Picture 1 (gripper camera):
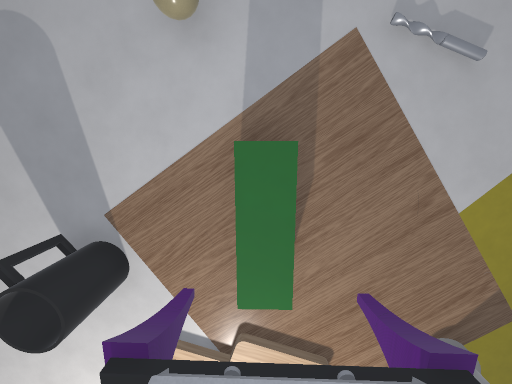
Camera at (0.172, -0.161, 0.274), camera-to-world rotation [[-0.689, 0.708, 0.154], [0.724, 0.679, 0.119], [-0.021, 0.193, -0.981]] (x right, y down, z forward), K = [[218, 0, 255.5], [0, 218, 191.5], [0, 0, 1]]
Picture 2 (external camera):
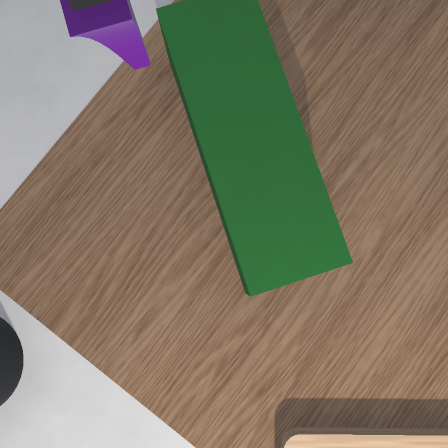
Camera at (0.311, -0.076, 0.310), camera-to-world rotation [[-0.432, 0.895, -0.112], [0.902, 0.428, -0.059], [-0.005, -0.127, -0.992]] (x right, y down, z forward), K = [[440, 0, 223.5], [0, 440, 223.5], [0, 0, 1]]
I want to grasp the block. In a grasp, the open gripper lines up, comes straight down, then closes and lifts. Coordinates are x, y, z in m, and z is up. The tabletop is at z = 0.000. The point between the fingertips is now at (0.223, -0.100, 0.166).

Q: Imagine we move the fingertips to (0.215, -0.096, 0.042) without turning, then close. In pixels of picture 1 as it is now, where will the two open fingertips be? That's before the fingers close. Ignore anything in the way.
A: (235, 217) and (316, 219)

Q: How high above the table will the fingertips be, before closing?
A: 0.042 m

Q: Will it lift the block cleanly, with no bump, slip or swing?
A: Yes.

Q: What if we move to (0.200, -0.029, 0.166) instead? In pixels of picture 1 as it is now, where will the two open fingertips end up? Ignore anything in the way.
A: (313, 342) and (471, 348)

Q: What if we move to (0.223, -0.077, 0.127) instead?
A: (233, 276) and (355, 280)
